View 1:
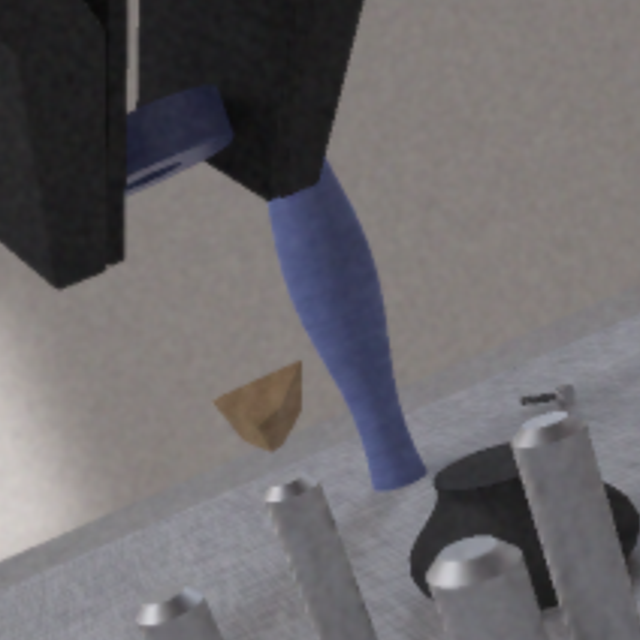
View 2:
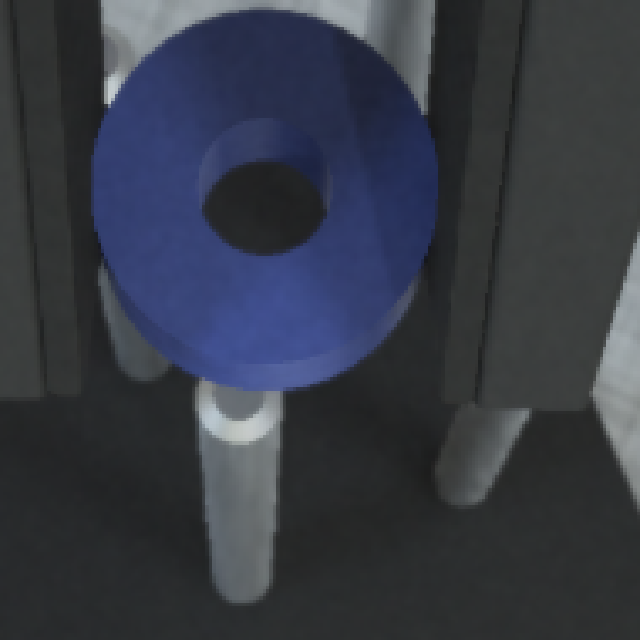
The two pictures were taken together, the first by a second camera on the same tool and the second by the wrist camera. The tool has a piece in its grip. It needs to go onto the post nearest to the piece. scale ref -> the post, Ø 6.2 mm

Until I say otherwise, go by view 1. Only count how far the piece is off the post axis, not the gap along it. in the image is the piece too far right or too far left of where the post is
too far left

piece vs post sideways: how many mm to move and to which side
2.1 mm, right

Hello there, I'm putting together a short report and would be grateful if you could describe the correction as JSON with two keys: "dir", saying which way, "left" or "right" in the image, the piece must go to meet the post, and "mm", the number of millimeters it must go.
{"dir": "right", "mm": 2.1}
